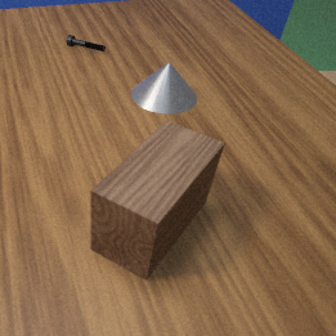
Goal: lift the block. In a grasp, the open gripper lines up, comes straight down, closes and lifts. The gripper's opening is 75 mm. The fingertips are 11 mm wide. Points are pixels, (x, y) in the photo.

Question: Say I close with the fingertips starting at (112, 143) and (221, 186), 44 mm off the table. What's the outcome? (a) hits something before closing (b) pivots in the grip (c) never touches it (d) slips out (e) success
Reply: e
